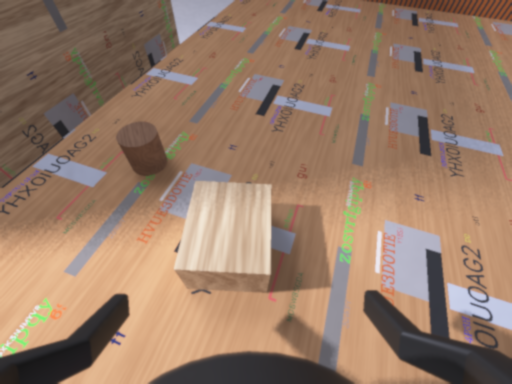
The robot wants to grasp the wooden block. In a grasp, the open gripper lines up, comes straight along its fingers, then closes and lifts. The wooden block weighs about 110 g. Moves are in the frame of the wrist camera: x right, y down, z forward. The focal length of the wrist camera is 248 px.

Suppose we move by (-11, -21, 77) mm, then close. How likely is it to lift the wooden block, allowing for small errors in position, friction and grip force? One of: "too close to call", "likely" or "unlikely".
likely

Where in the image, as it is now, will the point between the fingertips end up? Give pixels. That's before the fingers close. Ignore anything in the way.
(237, 232)

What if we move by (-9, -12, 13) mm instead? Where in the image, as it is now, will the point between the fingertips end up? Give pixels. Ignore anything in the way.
(232, 269)

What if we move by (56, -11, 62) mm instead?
(329, 249)

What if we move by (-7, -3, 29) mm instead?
(236, 276)

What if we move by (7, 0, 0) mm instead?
(264, 303)

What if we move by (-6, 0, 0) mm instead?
(234, 303)

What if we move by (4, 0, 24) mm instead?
(256, 284)

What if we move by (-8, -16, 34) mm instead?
(236, 251)

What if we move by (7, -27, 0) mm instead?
(262, 246)
